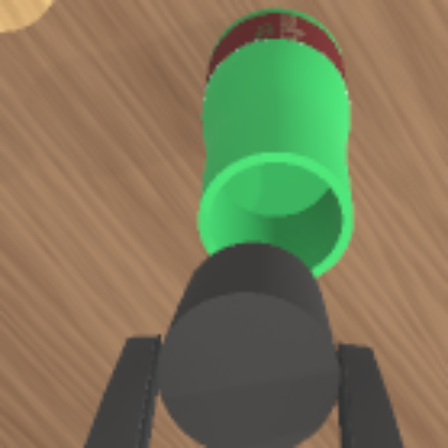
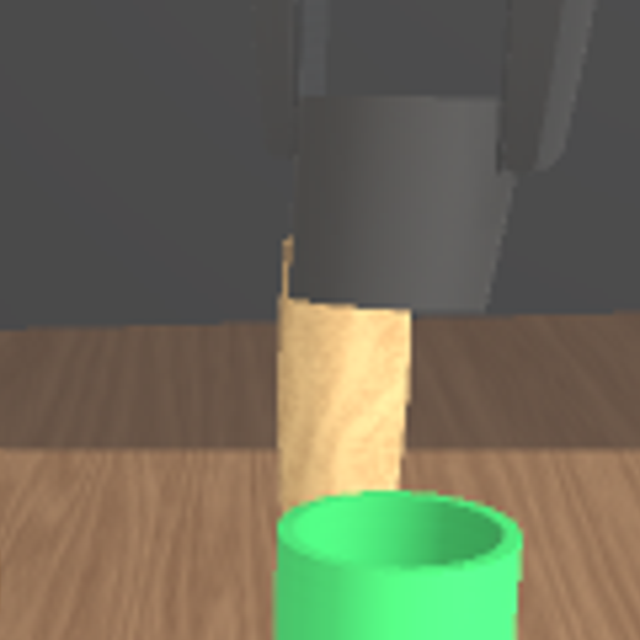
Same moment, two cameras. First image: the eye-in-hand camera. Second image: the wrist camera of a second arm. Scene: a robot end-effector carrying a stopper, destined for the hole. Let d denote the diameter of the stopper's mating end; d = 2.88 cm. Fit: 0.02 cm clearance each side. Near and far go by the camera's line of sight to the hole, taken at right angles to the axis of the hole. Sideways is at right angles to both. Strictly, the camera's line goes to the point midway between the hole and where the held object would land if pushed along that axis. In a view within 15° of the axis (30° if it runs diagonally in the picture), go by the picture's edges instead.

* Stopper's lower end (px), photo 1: (253, 307)
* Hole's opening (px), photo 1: (275, 222)
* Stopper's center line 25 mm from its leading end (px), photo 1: (248, 368)
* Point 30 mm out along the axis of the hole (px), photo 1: (275, 300)
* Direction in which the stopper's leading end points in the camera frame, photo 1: [0.08, -0.37, 0.93]
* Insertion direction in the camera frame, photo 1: [0.06, -0.54, 0.84]
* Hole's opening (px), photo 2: (396, 529)
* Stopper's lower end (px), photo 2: (384, 303)
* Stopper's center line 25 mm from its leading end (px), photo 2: (408, 125)
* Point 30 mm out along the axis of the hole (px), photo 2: (407, 335)
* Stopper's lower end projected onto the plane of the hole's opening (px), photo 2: (373, 522)
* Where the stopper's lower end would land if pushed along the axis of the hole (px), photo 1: (256, 218)
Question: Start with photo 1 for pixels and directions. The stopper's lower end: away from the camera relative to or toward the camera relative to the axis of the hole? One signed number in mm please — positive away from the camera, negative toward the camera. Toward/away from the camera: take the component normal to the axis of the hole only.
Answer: -0.9
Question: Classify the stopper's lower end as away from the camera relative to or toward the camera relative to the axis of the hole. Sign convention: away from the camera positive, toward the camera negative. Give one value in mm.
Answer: -0.9
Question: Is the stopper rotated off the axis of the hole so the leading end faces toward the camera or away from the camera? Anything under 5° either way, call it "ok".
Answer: Away
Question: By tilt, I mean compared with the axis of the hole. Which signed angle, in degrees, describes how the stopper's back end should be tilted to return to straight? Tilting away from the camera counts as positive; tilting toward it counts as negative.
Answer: +11°
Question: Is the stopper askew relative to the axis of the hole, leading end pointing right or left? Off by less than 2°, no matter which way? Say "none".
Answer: none
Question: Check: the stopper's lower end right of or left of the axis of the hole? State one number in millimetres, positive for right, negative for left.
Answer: -4.2
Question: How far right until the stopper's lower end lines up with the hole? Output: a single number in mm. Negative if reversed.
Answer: 4.2
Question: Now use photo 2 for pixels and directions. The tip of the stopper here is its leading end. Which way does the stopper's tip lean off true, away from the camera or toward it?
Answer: Toward
